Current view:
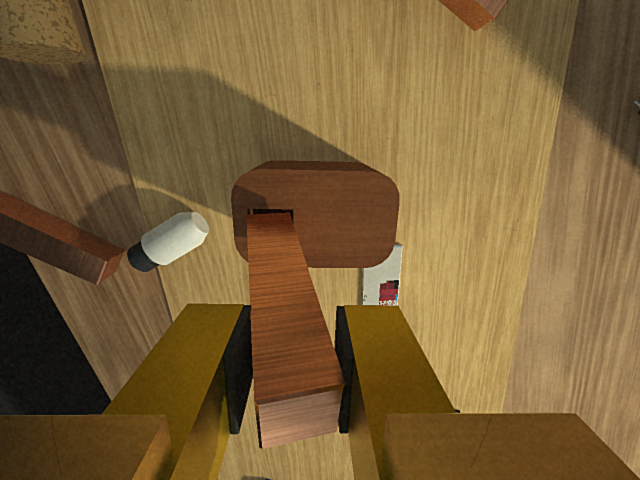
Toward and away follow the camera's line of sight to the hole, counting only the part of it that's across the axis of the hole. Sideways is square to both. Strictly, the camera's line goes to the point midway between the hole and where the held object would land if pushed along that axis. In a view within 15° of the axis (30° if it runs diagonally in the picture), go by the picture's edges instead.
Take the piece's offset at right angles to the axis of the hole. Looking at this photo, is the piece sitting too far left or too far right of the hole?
It's sitting too far left.
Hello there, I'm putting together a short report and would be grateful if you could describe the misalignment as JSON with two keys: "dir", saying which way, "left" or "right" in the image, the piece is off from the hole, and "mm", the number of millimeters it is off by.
{"dir": "left", "mm": 0.7}
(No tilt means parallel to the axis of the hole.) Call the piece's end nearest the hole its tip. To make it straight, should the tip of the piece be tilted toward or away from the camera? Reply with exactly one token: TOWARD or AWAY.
AWAY
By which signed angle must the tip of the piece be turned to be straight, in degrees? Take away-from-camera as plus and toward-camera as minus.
+6°
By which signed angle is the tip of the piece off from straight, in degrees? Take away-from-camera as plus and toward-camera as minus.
-6°
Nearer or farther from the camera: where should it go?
farther
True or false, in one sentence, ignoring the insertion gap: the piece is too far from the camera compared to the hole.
False, it is not too far from the camera.
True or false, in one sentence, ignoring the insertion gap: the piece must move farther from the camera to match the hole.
True, it must move farther from the camera.
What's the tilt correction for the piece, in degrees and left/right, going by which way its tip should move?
16° right
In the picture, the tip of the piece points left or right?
left
